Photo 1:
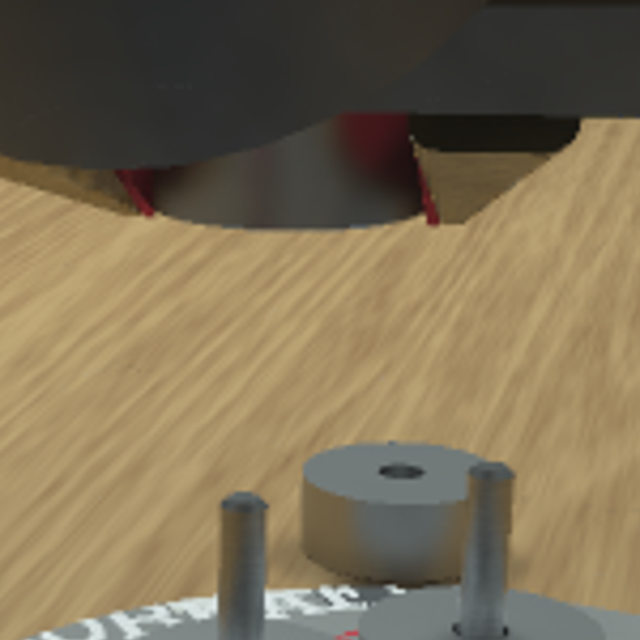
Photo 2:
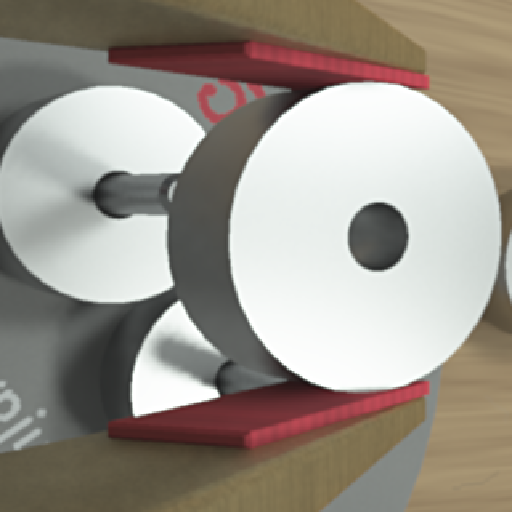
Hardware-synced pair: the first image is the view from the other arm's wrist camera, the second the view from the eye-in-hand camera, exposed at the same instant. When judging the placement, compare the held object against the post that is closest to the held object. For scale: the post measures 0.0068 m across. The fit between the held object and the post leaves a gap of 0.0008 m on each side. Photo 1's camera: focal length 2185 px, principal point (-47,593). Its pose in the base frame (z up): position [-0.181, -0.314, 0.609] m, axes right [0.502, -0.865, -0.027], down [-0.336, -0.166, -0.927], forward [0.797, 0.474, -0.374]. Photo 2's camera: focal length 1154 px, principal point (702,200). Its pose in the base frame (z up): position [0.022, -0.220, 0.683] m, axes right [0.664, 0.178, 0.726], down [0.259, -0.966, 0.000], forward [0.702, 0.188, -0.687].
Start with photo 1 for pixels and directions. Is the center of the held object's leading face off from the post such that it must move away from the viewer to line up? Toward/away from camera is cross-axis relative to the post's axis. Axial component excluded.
yes

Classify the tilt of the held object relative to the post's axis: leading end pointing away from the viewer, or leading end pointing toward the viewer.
toward

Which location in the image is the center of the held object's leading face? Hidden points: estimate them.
(288,207)

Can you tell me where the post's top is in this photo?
(244,497)

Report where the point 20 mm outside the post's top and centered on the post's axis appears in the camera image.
(247,362)

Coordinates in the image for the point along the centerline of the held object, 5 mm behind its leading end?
(289,169)

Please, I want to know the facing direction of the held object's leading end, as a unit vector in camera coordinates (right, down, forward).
[0.02, 0.94, 0.34]

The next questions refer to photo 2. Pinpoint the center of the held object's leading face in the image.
(310,234)

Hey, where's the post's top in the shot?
(184,194)

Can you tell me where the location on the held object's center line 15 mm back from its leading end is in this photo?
(377,236)

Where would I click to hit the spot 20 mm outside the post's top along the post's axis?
(243,193)

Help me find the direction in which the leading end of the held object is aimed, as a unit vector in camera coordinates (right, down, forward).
[-0.75, 0.00, 0.66]

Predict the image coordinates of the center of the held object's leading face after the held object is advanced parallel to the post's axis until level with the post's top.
(172,228)

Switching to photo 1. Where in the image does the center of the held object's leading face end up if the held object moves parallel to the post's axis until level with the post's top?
(279,503)

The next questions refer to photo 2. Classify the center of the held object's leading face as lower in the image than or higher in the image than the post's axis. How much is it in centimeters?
lower, 0.53 cm

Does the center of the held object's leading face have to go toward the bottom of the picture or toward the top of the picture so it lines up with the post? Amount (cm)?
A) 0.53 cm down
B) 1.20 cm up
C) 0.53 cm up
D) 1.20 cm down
C
